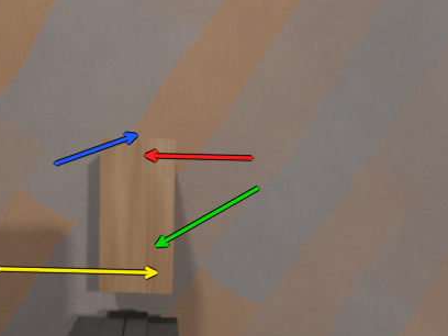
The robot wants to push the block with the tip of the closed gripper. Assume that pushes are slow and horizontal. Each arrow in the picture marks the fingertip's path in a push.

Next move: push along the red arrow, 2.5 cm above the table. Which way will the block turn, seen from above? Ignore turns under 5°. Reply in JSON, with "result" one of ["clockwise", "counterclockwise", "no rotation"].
{"result": "counterclockwise"}

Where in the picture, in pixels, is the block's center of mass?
(138, 211)

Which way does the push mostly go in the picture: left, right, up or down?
left

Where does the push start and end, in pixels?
From (251, 158) to (146, 155)
